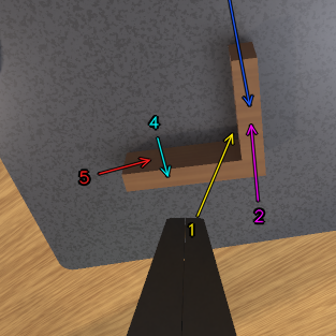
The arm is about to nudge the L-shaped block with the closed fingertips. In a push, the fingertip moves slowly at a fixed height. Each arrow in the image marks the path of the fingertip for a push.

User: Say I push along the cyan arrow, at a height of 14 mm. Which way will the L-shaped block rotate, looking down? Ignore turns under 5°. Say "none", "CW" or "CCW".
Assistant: CCW
